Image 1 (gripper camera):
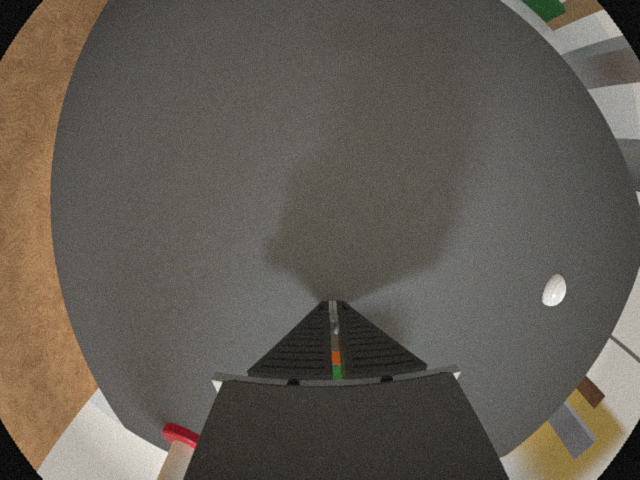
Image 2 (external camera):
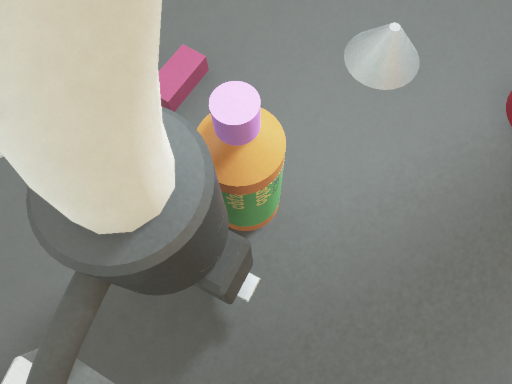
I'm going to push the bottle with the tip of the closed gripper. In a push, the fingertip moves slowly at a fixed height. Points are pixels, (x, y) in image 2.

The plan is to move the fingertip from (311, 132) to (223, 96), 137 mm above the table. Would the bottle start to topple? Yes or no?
Yes
